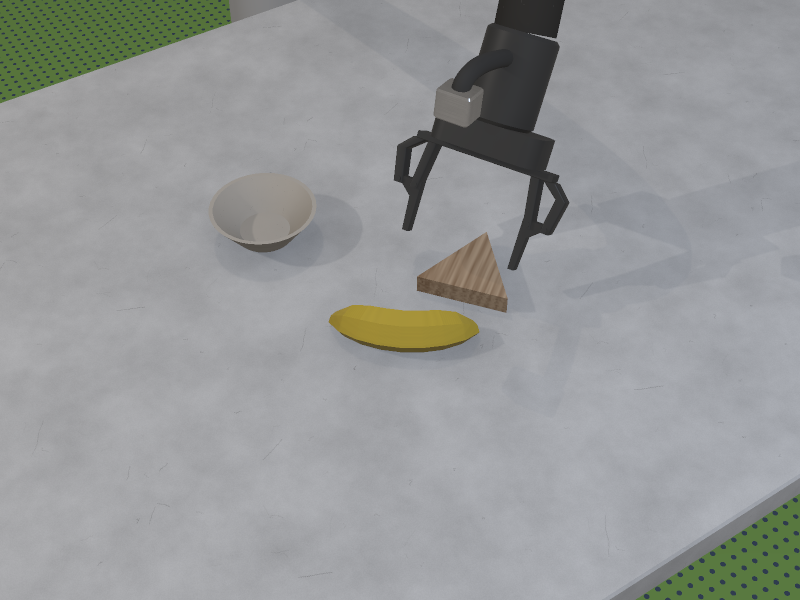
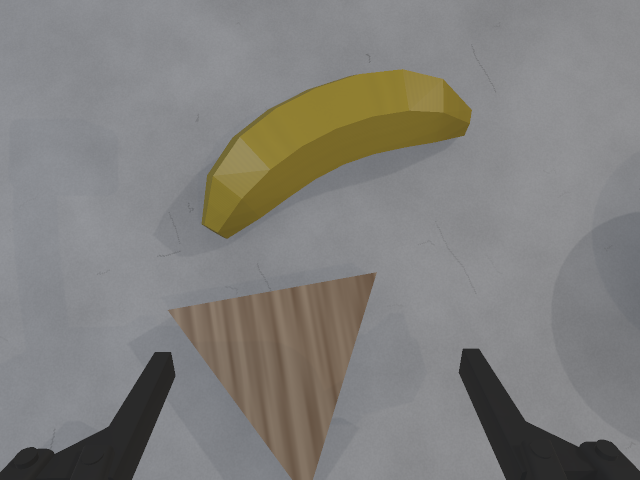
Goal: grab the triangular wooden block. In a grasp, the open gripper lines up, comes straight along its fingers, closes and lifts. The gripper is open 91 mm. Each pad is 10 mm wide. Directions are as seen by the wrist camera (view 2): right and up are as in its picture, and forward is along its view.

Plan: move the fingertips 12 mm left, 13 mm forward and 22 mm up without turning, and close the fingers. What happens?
The fingers miss it, and close on air.

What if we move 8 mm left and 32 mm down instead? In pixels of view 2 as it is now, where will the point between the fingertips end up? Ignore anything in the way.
(291, 462)
